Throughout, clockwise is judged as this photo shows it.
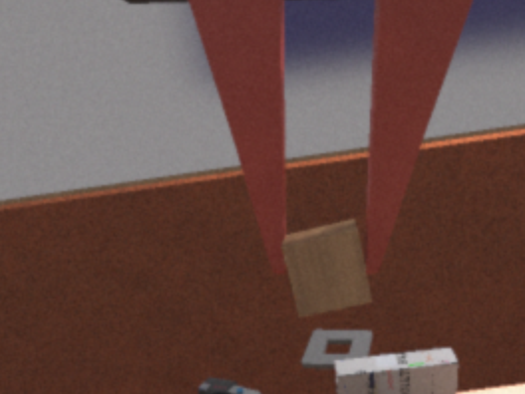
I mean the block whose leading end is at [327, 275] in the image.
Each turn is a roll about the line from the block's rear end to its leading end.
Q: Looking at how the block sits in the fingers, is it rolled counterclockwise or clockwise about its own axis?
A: Counterclockwise
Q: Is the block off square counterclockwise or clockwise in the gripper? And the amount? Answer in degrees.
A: Counterclockwise, 13°
